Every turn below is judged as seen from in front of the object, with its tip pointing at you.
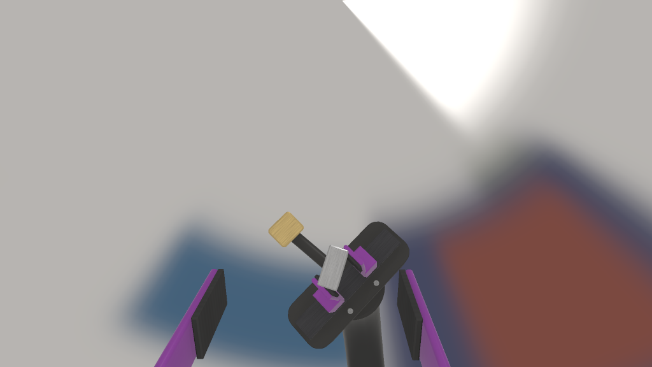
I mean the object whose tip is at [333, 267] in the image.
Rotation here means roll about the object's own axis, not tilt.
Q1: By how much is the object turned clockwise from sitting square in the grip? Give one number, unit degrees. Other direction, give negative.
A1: -27
